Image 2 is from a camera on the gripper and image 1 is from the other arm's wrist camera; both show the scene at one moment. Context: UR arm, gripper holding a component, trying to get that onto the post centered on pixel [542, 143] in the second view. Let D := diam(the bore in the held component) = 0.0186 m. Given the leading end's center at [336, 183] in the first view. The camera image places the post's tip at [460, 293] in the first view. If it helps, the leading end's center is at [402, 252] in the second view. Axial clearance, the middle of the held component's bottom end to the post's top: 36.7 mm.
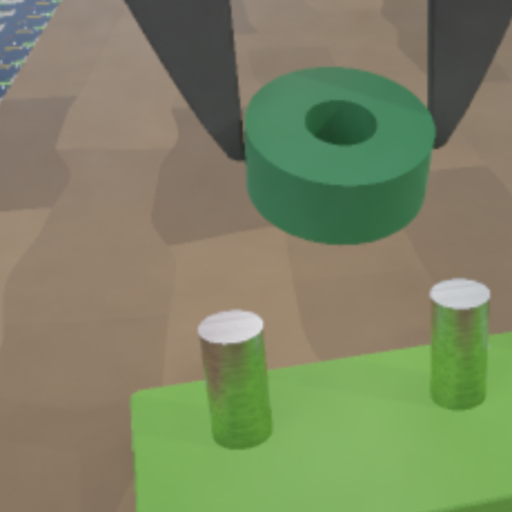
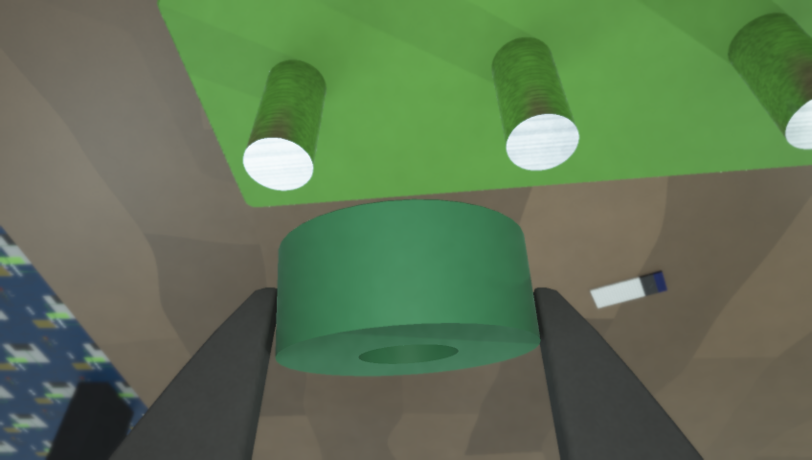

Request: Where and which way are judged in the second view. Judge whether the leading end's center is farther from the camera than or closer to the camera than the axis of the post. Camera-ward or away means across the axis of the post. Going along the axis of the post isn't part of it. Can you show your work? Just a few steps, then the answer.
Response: The second view: leading end at [402, 252], post at [542, 143]
The first view: leading end at [336, 183], post at [460, 293]
Let g be the gap along the axis, d the offset away from the second view's camera, and s the offset to the right in the second view
s ≈ -33.6 mm
In the second view it looks 13.2 mm out along the axis: 0.65 g + 0.75 d + 0.14 s = 13.2
In the first view it looks 29.3 mm out along the axis: 0.88 g - 0.44 d + 0.19 s = 29.3
Solving: g = 36.6 mm, d = -7.9 mm
Answer: Closer
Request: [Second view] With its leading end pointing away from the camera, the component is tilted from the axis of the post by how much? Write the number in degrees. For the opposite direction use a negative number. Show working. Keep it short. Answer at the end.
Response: If it were straight, the component would be seen about 50° from end-on
It's seen about 69° from end-on
Its rear end leans 69 - 50 = 19° farther from the camera, so its leading end points closer to the camera
Answer: -19
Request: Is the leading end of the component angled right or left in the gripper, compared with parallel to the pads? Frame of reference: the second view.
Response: Left
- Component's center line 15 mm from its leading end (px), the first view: [339, 139]
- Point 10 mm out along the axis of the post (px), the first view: [460, 263]
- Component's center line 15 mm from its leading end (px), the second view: [406, 325]
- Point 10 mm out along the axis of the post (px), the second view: [549, 170]
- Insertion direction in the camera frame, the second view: [0.00, -0.74, 0.67]
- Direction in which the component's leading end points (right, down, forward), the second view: [-0.06, -0.92, 0.39]
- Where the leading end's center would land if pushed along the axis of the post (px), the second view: [402, 137]
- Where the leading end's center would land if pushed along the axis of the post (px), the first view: [342, 300]
